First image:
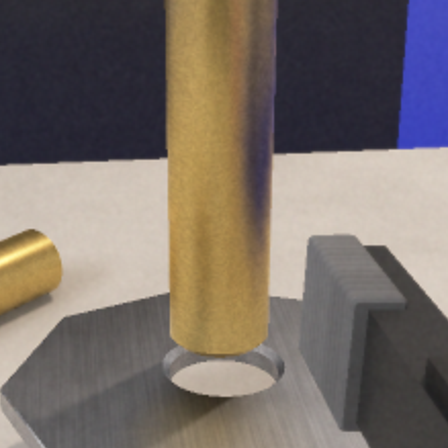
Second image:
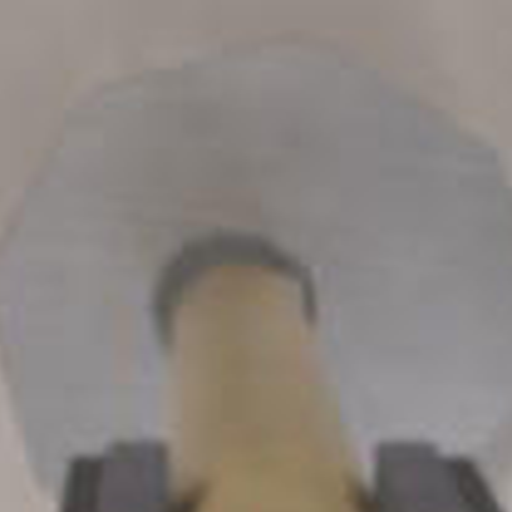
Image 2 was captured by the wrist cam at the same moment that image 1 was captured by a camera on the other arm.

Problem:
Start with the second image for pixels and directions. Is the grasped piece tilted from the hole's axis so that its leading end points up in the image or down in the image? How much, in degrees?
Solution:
0 degrees
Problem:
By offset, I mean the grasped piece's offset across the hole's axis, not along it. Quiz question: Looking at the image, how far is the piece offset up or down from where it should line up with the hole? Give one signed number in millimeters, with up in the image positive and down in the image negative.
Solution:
-1 mm
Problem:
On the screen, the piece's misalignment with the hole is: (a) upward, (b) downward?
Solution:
(b) downward
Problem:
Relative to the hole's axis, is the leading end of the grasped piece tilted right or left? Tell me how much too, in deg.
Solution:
0 degrees
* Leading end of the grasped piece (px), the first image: (218, 338)
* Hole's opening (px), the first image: (223, 365)
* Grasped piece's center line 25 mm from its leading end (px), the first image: (219, 245)
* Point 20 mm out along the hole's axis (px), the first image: (223, 293)
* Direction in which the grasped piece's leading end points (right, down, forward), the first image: [0.06, 0.91, 0.42]
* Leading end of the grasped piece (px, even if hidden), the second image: (238, 326)
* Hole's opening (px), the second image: (233, 308)
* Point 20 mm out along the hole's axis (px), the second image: (238, 335)
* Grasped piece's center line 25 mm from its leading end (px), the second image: (245, 363)
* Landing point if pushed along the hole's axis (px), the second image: (237, 315)
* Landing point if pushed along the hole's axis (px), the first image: (218, 367)
